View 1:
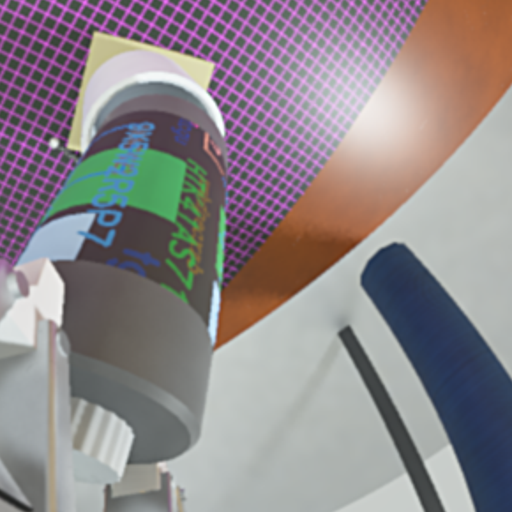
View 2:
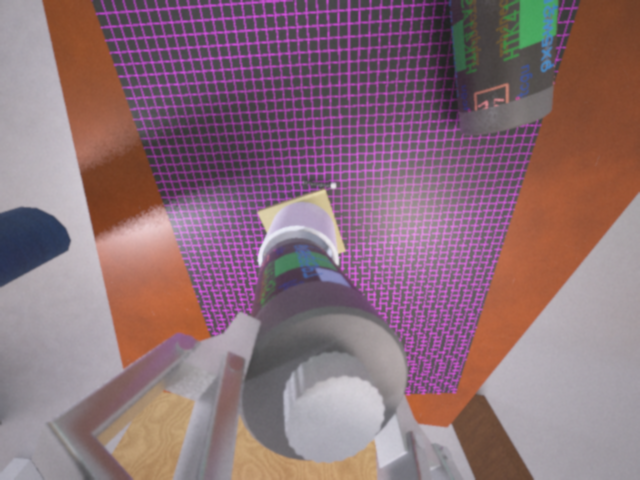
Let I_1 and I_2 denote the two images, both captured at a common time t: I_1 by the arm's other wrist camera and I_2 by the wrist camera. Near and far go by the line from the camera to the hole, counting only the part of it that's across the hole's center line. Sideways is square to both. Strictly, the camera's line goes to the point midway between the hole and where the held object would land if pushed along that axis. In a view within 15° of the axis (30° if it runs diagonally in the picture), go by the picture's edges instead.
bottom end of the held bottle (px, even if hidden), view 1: (161, 154)
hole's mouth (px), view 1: (154, 144)
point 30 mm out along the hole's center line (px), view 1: (163, 168)
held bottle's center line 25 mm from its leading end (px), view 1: (152, 182)
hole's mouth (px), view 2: (298, 262)
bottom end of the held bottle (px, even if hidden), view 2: (296, 272)
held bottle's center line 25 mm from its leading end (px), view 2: (299, 282)
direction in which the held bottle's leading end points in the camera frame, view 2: [-0.18, -0.19, 0.96]
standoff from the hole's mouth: 15.6 mm
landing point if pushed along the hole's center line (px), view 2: (297, 263)
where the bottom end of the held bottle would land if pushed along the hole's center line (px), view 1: (156, 143)
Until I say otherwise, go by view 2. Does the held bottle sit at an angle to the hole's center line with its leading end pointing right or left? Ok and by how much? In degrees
7.7° left
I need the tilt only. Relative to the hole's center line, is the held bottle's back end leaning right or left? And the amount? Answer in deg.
7.7° right
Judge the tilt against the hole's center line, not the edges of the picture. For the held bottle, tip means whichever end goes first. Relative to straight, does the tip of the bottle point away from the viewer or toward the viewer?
away
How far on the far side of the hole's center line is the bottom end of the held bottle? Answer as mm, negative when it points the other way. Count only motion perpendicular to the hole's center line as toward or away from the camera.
+1.2
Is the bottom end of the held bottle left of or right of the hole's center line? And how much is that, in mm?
0.6 mm left
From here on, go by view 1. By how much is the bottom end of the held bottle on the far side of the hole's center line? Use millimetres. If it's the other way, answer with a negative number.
0.0
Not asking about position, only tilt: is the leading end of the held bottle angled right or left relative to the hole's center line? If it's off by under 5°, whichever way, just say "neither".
right
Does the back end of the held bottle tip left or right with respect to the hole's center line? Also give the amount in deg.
18.5° left
